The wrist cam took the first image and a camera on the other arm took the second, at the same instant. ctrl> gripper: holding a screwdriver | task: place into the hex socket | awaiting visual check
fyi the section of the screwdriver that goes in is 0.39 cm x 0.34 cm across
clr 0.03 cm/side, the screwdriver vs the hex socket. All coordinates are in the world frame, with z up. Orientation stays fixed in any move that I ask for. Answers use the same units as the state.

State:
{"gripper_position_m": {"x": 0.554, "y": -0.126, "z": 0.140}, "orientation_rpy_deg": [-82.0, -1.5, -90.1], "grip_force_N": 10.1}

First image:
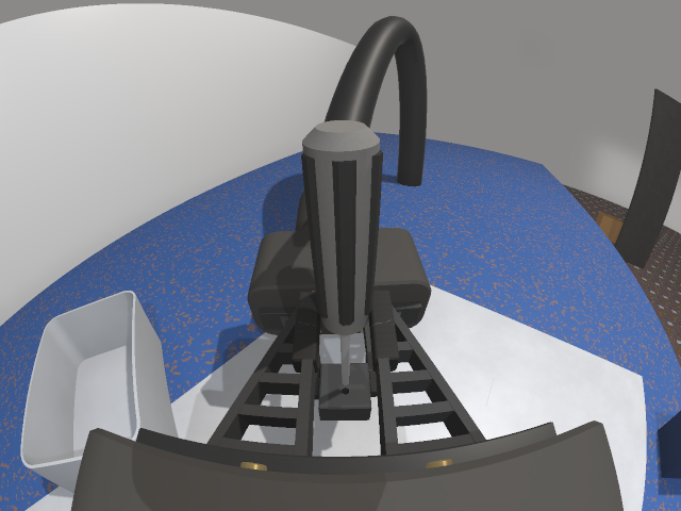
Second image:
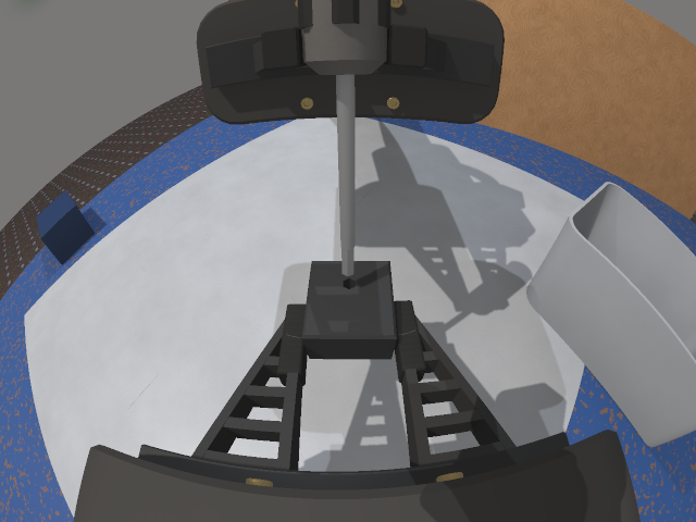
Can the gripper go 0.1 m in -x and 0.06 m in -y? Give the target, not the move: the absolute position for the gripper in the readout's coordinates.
{"x": 0.454, "y": -0.186, "z": 0.140}
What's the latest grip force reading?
10.1 N
